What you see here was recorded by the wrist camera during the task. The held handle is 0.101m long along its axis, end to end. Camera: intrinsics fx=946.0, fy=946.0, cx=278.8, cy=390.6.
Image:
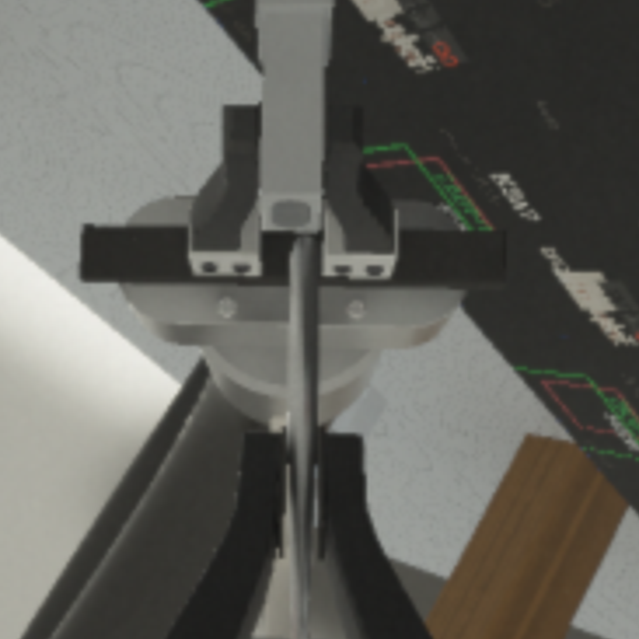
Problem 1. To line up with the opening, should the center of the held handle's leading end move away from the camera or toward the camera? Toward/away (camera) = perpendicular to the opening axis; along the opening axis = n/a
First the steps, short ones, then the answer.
Leading end at [305, 242], opening at [290, 214]
Gap along the axis ≈ 2.4 mm
Pushed straight in, it lands at [305, 230]
Its miss has a component of 16.2 px away from the camera
Scale that way ≈ 2.3 px/mm
Offset = 16.2 / 2.3 = 7.0 mm
Final answer: toward
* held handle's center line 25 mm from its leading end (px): [303, 373]
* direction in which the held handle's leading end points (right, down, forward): [0.02, -0.97, 0.25]
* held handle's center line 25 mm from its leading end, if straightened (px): [303, 373]
